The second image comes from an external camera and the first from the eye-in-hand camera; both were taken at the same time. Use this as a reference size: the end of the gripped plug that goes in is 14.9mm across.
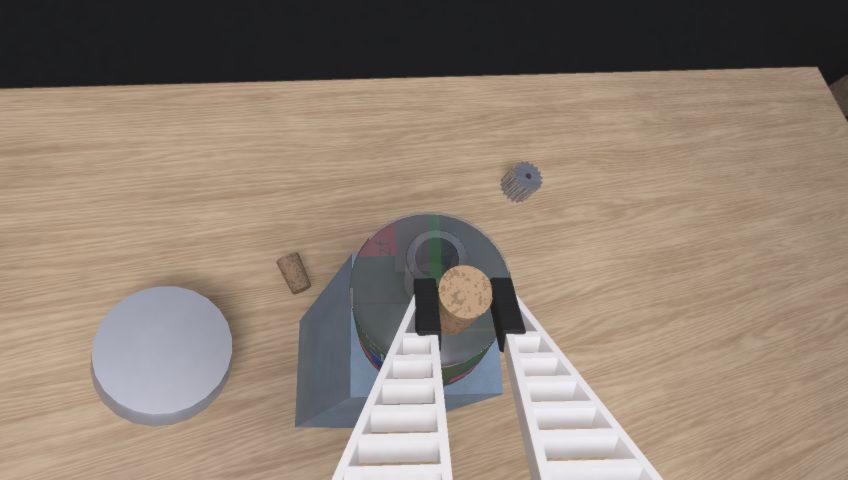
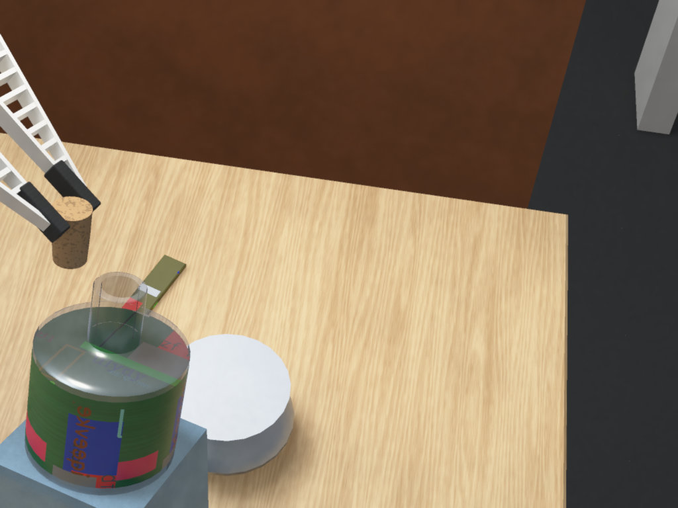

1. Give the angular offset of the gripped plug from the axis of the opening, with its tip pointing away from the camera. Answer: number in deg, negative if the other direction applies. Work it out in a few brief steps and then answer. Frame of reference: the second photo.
If it were straight, the gripped plug would be seen about 57° from end-on
It's seen about 52° from end-on
Its rear end leans 57 - 52 = 5° toward the camera, so its tip points away from the camera
Final answer: 5
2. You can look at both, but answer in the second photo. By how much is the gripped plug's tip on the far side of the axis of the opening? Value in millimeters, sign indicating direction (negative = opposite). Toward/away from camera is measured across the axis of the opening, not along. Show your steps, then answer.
The second photo: tip at (69,258), opening at (120,286)
The first photo: tip at (449,314), opening at (437,257)
Let g be the gap along the axis, d the offset away from the second photo's camera, and s the offset to the right in the second photo
s ≈ -20.7 mm
In the second photo it looks 8.6 mm out along the axis: 0.83 g + 0.56 d + 0.01 s = 8.6
In the first photo it looks -17.2 mm out along the axis: 0.37 g - 0.6 d + 0.71 s = -17.2
Solving: g = 5.5 mm, d = 7.6 mm
Final answer: 7.6
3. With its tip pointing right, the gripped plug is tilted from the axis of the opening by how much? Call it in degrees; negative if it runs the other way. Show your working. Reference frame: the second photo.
Tip at (69,258)
20 mm back along its center line: (71,217)
If it were straight, that would be at (74,215)
The difference has a component of 2.5 px left
At about 2.65 px/mm, that's 2.5 / 2.65 = 0.9 mm
Its rear end leans asin(0.9 / 20) = 3° that way, so its tip points right
Final answer: 3
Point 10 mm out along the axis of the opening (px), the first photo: (439,246)
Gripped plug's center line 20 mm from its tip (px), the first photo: (462,296)
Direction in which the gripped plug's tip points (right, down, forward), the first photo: [-0.15, 0.38, 0.91]
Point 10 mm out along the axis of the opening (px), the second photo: (123,265)
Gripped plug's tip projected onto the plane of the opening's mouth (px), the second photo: (68,270)
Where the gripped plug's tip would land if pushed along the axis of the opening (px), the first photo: (447,319)
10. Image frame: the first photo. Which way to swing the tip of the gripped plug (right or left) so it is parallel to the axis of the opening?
Right
